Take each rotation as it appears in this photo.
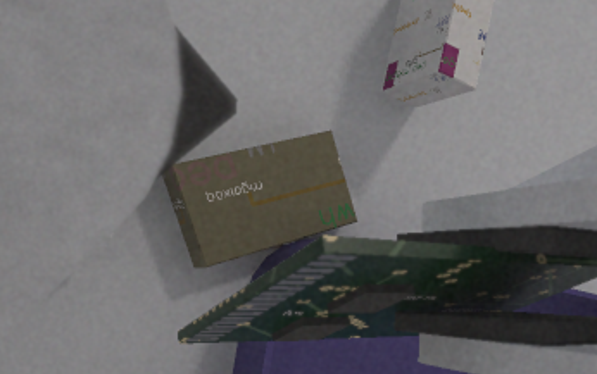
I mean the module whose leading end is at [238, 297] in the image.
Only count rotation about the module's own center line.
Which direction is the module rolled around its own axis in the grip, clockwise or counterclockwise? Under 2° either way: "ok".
Counterclockwise
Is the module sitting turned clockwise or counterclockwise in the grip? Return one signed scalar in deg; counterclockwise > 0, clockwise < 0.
17
